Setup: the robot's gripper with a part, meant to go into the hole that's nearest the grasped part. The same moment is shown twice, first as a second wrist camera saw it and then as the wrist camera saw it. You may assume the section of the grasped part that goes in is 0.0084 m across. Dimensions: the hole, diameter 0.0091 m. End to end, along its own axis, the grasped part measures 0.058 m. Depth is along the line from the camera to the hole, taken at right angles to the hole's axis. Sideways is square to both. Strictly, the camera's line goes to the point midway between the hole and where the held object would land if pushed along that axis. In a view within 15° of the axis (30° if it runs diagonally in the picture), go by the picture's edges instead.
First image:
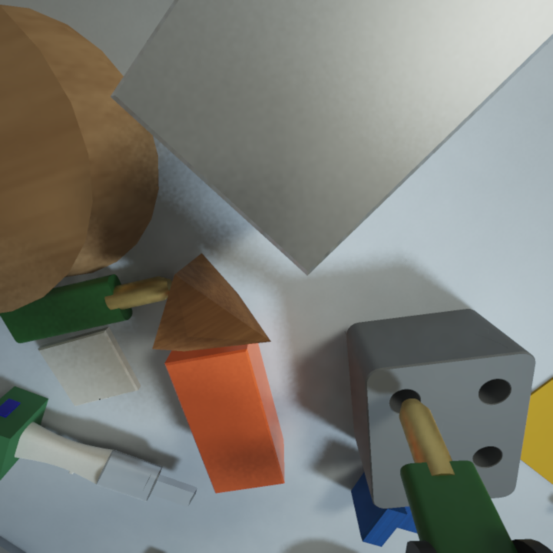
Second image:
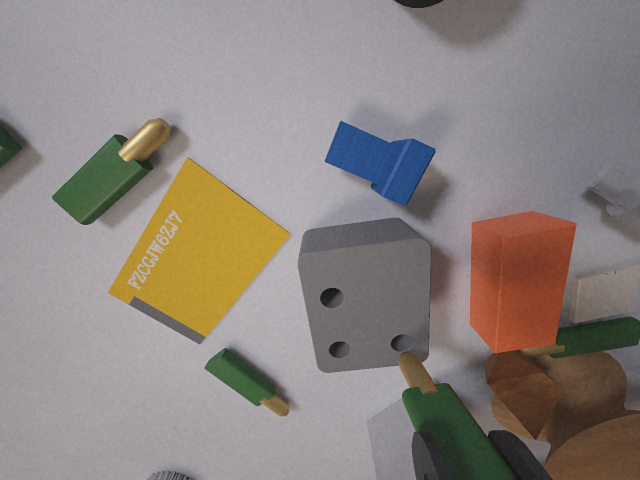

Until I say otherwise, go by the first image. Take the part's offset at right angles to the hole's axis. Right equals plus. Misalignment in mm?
1.1 mm

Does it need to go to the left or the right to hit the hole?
left

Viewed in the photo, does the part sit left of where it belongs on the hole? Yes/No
No

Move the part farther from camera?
Yes

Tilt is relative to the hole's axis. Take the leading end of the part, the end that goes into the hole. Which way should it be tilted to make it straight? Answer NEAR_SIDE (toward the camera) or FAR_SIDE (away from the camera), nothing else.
FAR_SIDE

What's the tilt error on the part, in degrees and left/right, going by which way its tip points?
6° right

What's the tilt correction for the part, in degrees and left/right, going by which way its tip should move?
6° left
